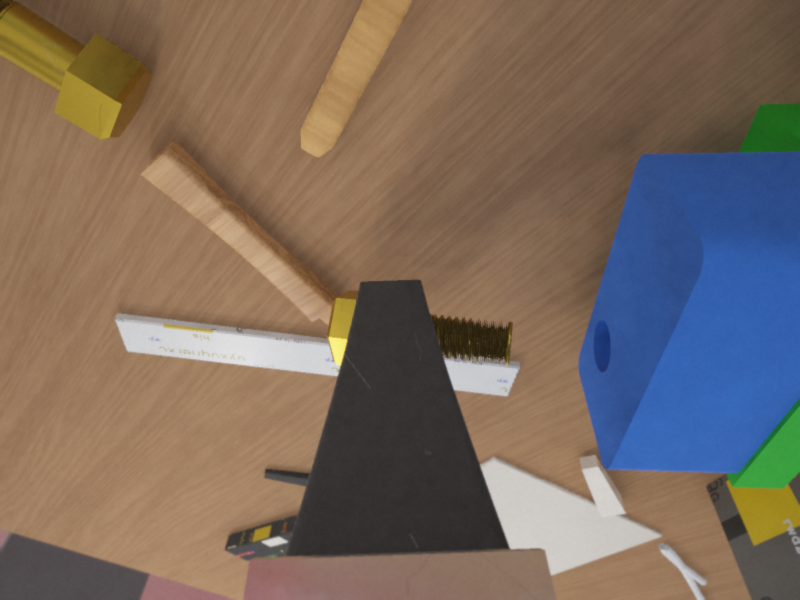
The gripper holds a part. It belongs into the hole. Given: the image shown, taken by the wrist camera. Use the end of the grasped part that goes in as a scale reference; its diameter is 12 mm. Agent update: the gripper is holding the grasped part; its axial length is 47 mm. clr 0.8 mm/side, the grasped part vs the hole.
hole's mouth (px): [601, 346]
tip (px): [511, 343]
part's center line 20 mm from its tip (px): [434, 335]
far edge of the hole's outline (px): [593, 345]
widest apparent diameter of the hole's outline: 52 px
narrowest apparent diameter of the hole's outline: 17 px
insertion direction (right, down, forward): [1.00, 0.01, -0.08]
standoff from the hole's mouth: 23.3 mm
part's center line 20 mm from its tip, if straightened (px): [433, 342]
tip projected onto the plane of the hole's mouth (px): [603, 344]

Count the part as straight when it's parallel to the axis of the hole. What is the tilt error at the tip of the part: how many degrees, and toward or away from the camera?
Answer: 8° toward the camera

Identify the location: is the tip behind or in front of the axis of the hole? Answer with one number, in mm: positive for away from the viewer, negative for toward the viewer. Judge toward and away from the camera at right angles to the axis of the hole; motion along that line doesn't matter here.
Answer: -1.6

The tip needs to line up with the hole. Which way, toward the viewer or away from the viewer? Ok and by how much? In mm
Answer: 1.6 mm away

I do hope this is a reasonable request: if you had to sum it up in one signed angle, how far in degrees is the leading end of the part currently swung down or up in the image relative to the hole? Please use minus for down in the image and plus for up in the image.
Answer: -5°

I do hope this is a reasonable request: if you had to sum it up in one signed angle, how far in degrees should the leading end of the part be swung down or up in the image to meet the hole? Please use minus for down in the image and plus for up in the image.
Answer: +5°
